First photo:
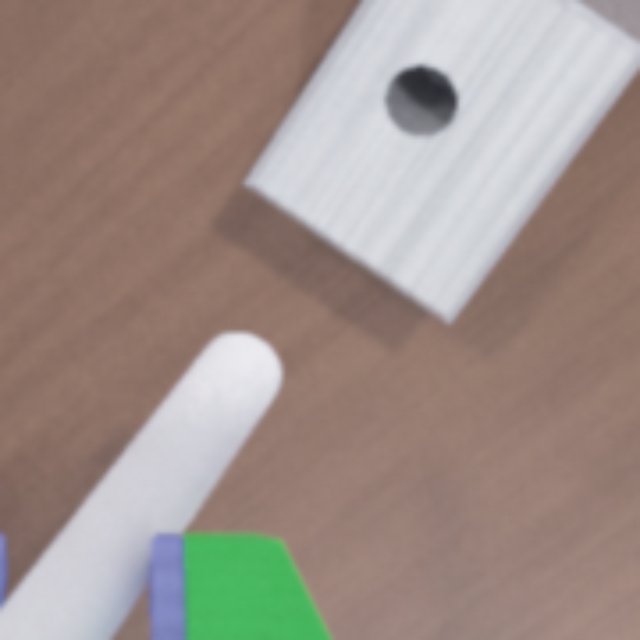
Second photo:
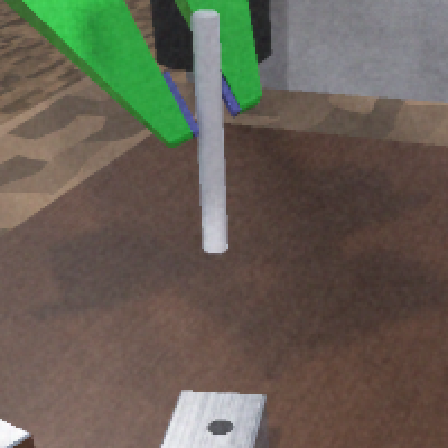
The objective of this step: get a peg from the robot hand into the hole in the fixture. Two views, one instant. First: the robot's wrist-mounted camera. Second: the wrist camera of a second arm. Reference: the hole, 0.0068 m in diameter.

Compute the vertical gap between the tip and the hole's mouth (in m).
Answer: 0.0442 m

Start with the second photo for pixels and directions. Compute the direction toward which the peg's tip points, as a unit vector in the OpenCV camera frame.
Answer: [0.01, 0.88, 0.48]

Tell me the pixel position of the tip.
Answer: [215, 250]

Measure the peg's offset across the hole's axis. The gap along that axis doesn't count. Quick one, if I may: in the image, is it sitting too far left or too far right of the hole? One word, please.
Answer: right

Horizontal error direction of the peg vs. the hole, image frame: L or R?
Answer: R

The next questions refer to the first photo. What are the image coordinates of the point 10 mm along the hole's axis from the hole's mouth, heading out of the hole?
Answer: [402, 127]

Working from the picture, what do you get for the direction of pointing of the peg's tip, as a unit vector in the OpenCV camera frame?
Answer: [0.34, -0.36, 0.87]

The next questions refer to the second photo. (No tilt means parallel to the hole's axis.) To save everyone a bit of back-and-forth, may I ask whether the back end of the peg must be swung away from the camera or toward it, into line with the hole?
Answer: Toward

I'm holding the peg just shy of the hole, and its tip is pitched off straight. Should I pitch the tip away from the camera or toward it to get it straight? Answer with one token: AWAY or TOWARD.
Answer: AWAY

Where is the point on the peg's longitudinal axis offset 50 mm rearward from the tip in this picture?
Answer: [206, 39]

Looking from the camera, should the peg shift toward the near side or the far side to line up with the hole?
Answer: Near side

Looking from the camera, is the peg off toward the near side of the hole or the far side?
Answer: Far side

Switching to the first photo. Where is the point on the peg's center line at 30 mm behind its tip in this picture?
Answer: [103, 559]

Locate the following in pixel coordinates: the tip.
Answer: [243, 368]

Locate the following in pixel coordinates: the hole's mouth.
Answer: [421, 101]

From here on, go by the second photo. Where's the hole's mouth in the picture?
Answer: [220, 427]

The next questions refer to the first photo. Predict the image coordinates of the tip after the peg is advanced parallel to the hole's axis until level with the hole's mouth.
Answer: [359, 203]

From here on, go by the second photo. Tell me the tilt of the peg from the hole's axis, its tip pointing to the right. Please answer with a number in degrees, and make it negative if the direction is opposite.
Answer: -1

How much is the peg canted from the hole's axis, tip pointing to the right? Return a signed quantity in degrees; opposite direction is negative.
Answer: -1

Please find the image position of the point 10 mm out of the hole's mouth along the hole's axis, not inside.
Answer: [218, 394]

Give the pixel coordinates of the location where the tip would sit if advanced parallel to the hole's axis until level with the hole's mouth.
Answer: [225, 402]

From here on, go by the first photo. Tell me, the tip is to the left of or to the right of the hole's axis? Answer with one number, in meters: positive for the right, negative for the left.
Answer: -0.0052

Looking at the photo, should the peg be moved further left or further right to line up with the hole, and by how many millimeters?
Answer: Further right, 5.2 mm
